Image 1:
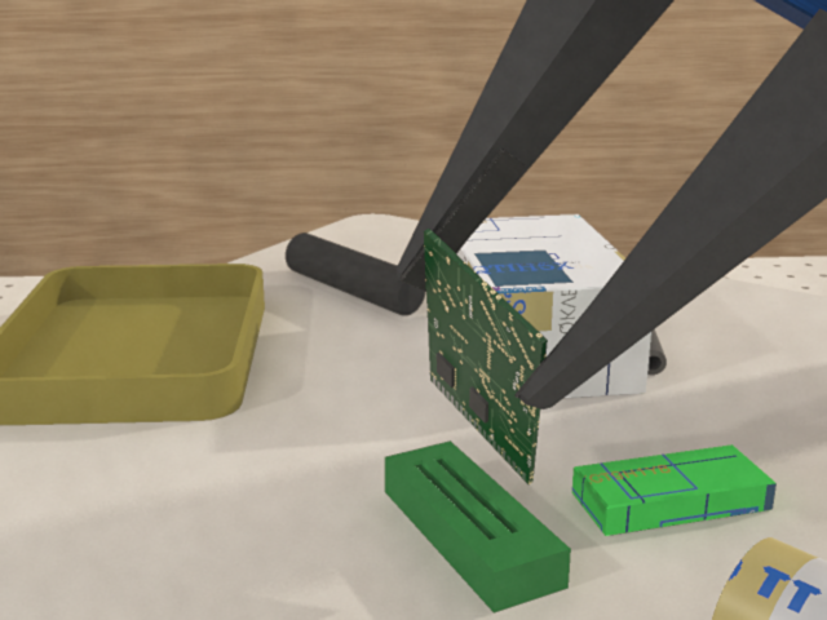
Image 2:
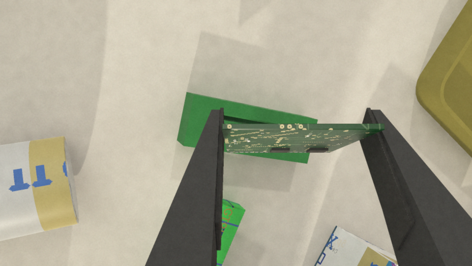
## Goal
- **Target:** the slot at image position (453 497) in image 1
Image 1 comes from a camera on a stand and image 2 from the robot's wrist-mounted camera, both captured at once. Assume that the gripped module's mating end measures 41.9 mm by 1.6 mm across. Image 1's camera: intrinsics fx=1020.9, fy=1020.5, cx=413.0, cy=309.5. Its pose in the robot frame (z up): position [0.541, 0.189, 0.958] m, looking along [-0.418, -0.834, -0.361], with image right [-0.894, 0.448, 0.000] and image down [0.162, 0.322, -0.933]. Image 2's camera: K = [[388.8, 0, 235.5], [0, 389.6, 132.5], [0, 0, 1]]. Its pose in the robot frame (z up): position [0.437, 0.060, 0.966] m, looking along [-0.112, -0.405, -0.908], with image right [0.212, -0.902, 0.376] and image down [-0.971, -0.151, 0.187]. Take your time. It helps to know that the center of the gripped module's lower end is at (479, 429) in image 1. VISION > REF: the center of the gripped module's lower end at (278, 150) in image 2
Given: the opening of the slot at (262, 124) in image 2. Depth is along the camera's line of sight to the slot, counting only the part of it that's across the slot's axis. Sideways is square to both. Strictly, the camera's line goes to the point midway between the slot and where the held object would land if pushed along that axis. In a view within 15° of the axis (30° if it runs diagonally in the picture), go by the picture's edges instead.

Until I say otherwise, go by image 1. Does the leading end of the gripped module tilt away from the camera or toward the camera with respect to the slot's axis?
Away
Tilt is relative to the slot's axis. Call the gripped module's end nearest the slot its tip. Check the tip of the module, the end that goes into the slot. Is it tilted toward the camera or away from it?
Away from it
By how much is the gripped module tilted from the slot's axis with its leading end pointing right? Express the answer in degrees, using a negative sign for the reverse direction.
1
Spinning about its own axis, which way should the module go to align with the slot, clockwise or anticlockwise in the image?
It should go clockwise.
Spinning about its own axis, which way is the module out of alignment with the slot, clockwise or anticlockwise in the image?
It's out anticlockwise.
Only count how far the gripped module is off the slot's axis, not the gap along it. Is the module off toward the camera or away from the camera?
away from the camera
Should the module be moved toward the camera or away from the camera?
toward the camera
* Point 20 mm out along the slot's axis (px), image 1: (454, 432)
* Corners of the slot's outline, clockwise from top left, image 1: (414, 463), (421, 461), (496, 536), (489, 538)
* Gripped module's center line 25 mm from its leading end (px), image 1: (480, 375)
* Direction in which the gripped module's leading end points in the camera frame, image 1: [0.04, 0.63, 0.77]
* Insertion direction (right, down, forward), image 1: [0.00, 0.93, 0.36]
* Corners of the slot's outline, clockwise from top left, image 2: (219, 114), (301, 129), (300, 134), (218, 119)
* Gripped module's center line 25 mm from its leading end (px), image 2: (285, 143)
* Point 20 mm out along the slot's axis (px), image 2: (283, 133)
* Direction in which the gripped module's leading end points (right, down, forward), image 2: [0.00, 0.15, 0.99]
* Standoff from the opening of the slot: 19.0 mm
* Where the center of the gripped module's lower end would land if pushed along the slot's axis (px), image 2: (258, 141)
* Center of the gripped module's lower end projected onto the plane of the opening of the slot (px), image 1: (478, 491)
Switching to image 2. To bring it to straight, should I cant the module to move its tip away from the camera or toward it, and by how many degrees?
Tip toward the camera, 28°
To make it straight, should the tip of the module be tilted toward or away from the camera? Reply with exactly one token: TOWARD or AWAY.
TOWARD
